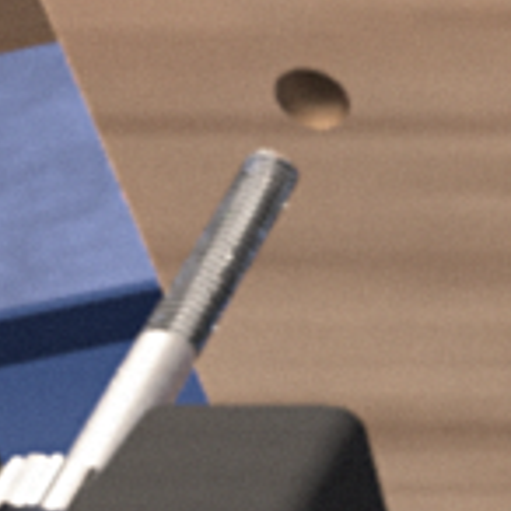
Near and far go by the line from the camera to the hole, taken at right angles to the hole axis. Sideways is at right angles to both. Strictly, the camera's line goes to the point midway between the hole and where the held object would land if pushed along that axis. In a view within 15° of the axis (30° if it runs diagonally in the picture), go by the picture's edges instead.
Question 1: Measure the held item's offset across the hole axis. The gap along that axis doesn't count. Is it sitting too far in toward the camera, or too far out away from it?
Too far in toward the camera
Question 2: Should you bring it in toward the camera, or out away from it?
Out away from it
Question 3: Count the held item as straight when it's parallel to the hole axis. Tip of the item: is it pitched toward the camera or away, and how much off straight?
Toward, 10.2°
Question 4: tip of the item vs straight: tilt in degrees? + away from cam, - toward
-10.2°
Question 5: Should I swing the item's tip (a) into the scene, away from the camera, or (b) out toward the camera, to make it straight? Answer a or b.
a
